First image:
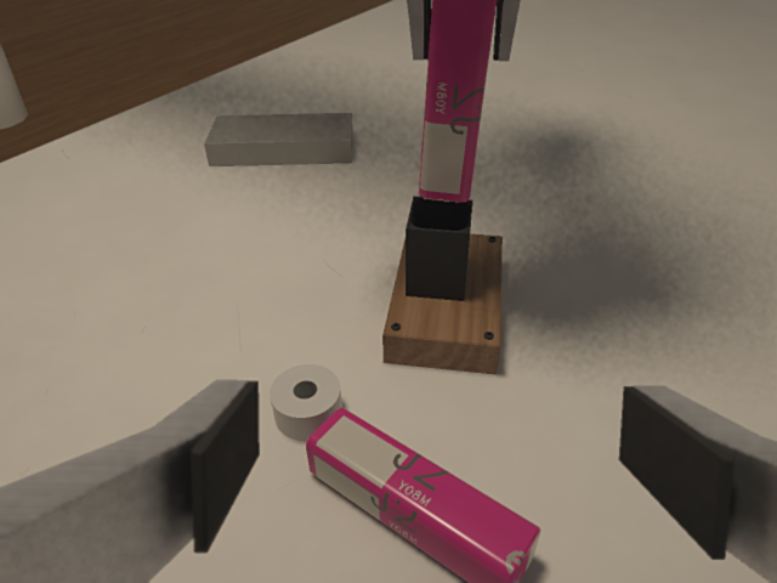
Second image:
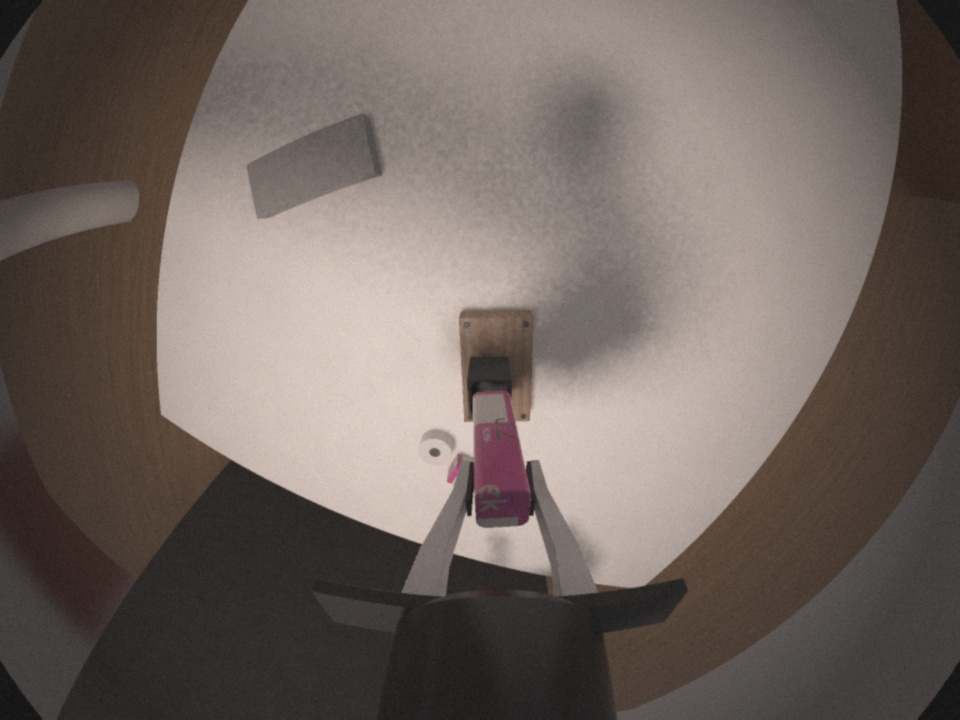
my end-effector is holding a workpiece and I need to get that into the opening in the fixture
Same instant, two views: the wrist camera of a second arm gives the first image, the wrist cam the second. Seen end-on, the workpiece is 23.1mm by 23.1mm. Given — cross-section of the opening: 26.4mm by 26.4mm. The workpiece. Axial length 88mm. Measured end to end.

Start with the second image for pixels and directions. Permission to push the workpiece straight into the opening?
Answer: Not yet. Tilt the workpiece's rear end 3 degrees to the left, pivoting on its tip. Move the workpiece 1.4 mm to the left and 1.8 mm away from the viewer. Then slide it straight in.
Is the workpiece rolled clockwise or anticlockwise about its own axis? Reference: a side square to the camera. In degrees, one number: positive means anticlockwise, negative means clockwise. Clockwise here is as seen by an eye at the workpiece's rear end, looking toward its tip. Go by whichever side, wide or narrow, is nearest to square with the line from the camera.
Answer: -4
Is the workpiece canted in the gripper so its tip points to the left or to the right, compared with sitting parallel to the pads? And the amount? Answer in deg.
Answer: left, 4 degrees
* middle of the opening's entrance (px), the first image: (440, 213)
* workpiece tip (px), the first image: (445, 188)
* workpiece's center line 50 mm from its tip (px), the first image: (456, 79)
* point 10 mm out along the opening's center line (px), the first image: (441, 195)
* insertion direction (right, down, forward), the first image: [0.01, 0.77, 0.64]
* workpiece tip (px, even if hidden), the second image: (491, 407)
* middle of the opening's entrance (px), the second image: (489, 399)
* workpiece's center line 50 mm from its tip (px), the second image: (497, 456)
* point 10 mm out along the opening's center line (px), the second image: (489, 407)
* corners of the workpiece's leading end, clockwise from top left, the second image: (473, 392), (509, 391), (509, 421), (475, 422)
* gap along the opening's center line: 12.6 mm
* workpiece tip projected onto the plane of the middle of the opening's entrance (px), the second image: (491, 397)
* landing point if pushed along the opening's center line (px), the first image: (443, 212)
